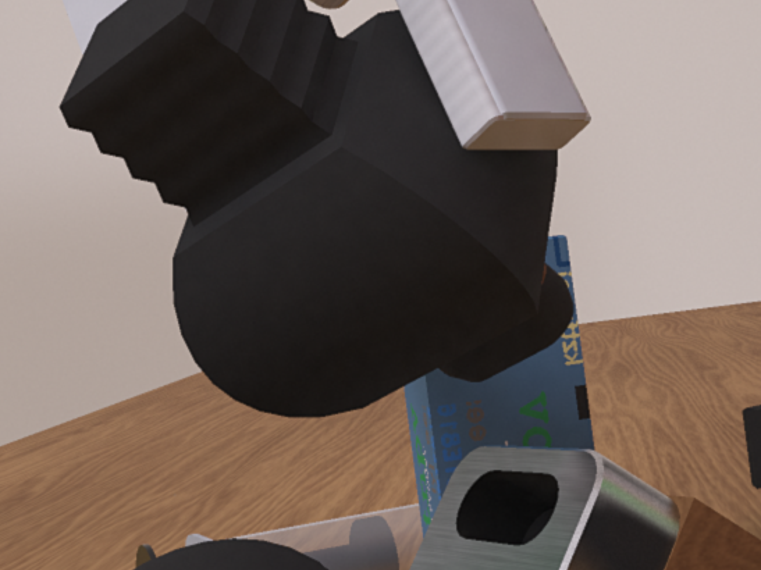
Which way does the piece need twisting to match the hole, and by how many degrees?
Clockwise, 29°
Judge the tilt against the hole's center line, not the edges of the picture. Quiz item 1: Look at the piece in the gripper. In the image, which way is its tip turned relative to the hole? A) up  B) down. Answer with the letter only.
B
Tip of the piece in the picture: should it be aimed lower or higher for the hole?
higher
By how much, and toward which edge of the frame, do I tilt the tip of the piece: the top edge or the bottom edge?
6° toward the top edge
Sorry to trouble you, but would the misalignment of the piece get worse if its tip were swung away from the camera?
Yes
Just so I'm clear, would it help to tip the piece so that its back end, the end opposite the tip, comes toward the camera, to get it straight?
No
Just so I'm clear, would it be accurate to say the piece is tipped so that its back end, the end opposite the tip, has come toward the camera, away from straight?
Yes
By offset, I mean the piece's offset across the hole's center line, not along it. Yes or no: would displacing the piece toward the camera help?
Yes
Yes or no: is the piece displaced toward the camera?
No
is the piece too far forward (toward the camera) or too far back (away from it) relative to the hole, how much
too far back, 6.4 mm
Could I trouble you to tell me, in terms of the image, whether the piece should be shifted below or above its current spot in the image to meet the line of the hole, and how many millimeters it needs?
Below, 25.5 mm
